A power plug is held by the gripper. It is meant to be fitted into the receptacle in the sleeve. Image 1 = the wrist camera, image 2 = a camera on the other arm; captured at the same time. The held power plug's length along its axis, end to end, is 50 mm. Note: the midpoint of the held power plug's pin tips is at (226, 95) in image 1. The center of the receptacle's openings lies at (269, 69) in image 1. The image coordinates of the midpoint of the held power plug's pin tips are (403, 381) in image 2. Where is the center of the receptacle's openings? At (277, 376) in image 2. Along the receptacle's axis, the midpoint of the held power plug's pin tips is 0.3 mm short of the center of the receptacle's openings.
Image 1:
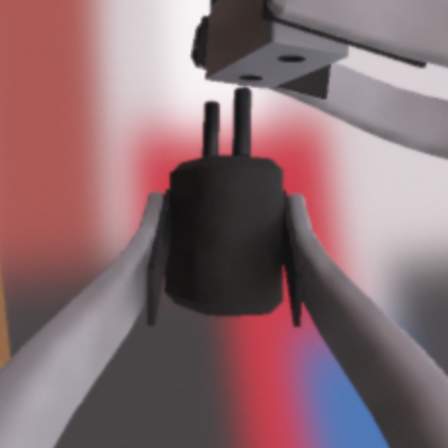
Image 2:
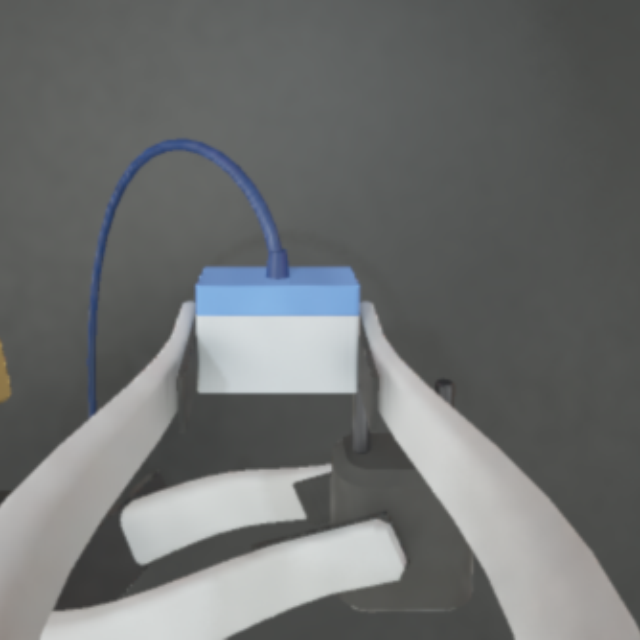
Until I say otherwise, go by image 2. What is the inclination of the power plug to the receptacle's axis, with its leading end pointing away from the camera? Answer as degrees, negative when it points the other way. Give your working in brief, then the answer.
Leading end at (403, 381)
30 mm back along its center line: (400, 505)
If it were straight, that would be at (400, 503)
The difference has a component of 2.3 px closer to the camera
At about 2.78 px/mm, that's 2.3 / 2.78 = 0.8 mm
Its back end leans asin(0.8 / 30) = 2° that way, so its leading end points farther from the camera
Final answer: 2
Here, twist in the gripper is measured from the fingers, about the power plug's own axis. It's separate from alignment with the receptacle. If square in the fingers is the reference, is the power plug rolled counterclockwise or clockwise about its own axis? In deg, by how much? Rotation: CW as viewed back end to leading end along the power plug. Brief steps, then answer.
Across its leading end, its midline runs from (353, 382) to (454, 381)
Square in the fingers, that would run from (354, 373) to (456, 390)
So it's rolled about 24° clockwise
Final answer: clockwise, 24 degrees
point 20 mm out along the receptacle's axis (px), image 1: (266, 166)
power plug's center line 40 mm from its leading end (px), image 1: (222, 263)
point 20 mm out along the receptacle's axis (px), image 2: (277, 457)
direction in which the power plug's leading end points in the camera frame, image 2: [0.01, -1.00, -0.09]
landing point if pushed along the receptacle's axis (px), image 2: (403, 380)
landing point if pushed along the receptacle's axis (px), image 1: (226, 94)
